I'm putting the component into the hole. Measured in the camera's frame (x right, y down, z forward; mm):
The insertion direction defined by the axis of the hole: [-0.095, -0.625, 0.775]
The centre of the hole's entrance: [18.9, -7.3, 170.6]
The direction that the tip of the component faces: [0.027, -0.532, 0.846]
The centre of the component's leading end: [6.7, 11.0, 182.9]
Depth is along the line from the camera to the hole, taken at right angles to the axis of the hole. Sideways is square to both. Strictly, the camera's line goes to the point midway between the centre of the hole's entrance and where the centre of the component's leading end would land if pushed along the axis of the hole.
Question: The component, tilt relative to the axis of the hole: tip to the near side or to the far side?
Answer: far side
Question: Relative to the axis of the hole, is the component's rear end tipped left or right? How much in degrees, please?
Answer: left, 5 degrees
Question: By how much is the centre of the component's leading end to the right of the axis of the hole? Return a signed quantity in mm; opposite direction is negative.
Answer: -17
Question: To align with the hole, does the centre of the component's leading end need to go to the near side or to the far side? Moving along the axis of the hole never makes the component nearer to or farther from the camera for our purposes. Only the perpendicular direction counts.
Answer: near side
